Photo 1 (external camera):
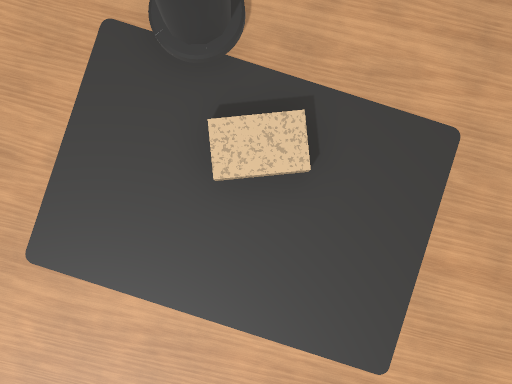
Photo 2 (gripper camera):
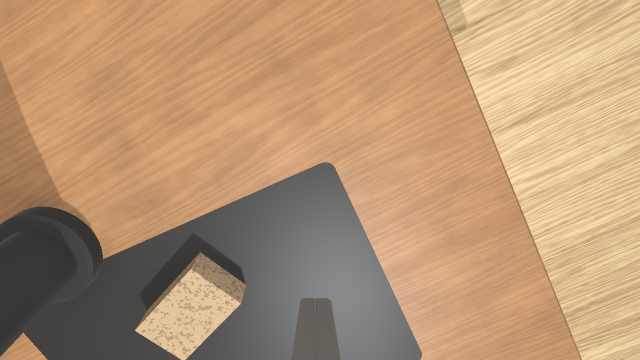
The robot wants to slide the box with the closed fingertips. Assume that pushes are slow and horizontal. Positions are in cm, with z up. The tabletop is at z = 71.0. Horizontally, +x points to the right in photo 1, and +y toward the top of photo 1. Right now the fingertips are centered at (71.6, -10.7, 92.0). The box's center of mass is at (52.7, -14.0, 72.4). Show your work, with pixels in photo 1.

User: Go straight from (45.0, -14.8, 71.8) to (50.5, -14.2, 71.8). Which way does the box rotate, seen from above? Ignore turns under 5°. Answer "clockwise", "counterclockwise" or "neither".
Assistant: Center of mass: (259, 145)
Path: (176, 154) to (234, 149)
The line of the push goes through the center of mass.
That leaves almost no lever to turn it.
Answer: neither
